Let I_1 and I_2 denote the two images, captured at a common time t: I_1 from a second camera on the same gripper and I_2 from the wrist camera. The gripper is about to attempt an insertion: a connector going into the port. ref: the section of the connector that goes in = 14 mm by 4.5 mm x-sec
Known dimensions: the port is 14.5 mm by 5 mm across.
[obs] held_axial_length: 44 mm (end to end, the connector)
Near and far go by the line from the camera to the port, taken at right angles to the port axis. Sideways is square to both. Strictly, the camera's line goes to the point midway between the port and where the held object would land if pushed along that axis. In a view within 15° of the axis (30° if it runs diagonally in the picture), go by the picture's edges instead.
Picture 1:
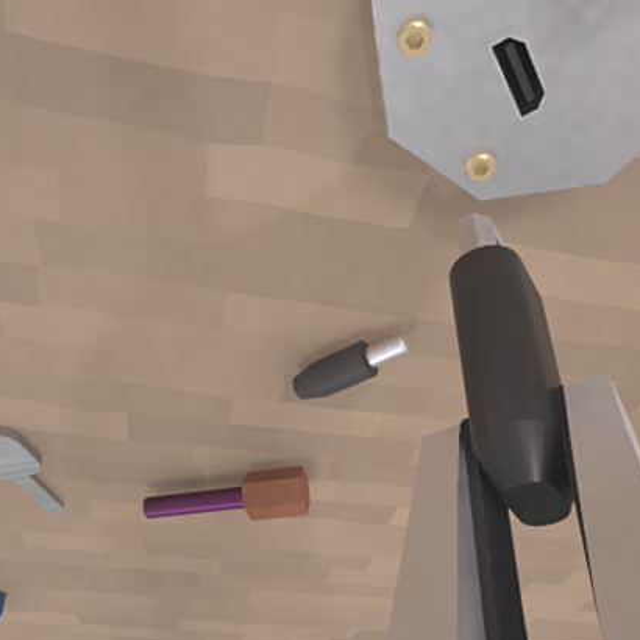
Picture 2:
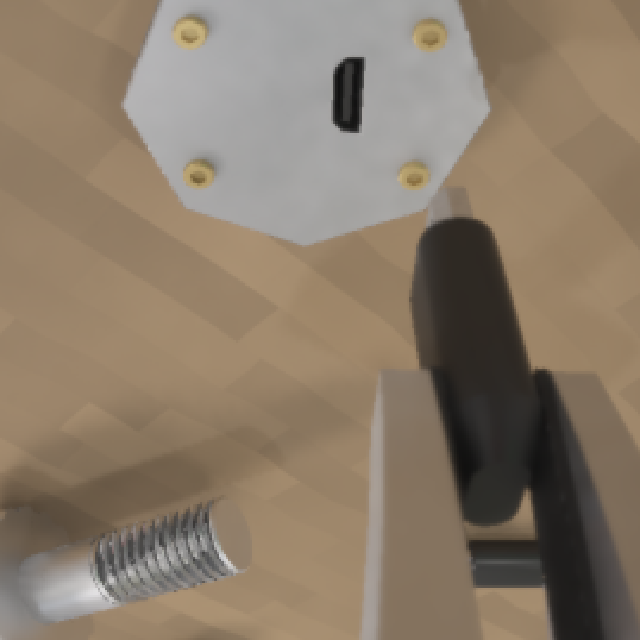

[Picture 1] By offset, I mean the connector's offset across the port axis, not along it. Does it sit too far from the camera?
Yes.

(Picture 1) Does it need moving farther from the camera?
No.

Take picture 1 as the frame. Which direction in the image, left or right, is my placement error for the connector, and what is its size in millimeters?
Left, 10 mm

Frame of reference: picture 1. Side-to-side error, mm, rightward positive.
-10 mm
